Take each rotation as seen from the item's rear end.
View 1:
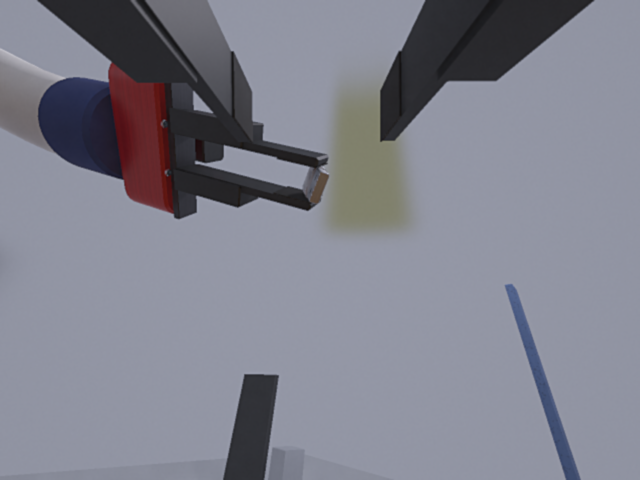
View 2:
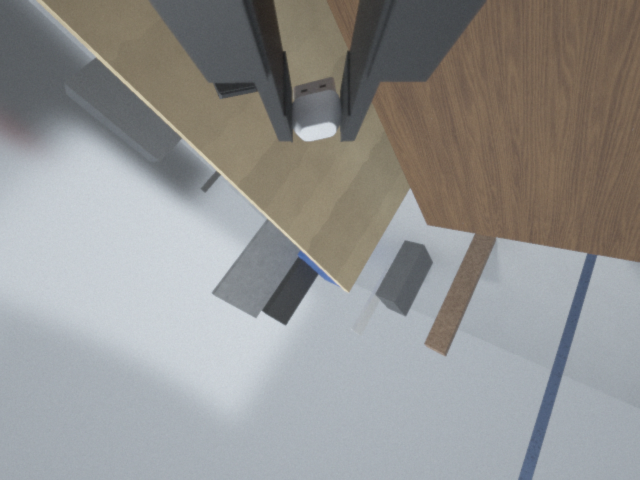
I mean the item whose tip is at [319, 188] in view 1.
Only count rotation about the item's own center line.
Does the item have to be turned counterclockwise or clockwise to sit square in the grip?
clockwise
